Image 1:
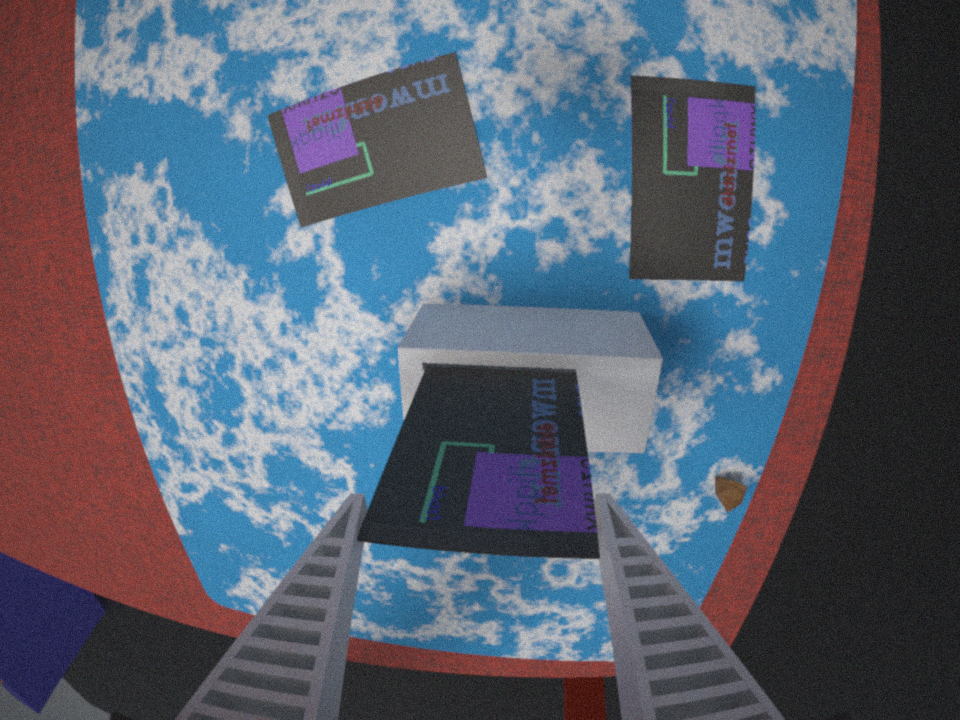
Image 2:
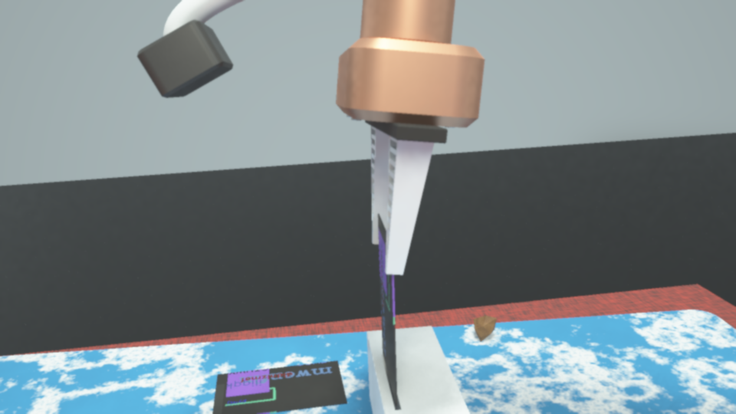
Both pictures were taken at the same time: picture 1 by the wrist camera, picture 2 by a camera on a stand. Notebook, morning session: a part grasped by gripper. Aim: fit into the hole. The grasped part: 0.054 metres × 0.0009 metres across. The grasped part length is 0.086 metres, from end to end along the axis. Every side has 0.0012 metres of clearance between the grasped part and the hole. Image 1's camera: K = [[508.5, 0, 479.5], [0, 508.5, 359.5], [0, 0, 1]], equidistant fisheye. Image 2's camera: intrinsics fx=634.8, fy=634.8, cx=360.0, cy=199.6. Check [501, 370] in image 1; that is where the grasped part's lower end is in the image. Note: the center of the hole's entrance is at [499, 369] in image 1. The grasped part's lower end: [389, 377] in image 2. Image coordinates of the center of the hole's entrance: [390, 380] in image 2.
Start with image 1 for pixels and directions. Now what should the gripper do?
It's lined up and straight, so slide it straight in.
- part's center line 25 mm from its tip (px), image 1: [496, 406]
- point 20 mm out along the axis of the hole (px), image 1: [495, 398]
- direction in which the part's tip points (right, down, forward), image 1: [0.10, -0.44, 0.89]
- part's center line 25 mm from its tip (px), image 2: [388, 336]
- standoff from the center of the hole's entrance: 1 mm
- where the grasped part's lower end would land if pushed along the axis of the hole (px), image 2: [389, 379]
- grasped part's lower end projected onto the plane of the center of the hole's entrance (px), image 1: [501, 368]
